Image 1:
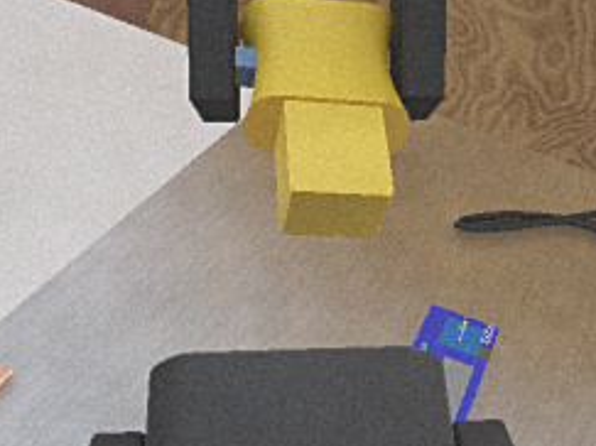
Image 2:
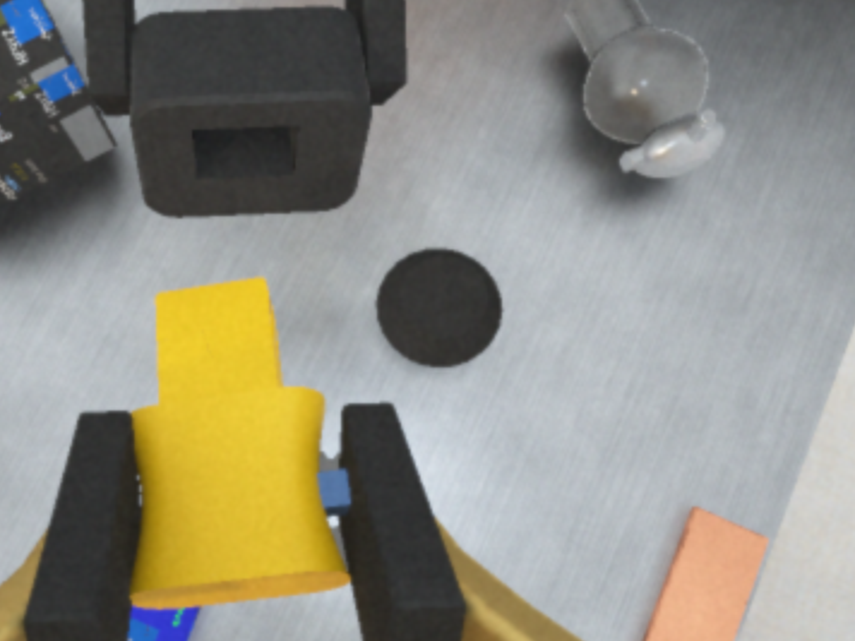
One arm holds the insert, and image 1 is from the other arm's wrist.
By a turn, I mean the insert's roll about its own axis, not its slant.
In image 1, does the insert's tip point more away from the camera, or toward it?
toward

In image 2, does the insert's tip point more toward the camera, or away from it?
away

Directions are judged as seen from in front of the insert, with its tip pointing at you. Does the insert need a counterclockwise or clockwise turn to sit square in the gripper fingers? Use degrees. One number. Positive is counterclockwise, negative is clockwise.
9

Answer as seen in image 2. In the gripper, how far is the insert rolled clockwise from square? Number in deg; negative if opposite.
-9

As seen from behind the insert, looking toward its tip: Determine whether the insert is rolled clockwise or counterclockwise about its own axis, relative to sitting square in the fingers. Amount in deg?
counterclockwise, 9°
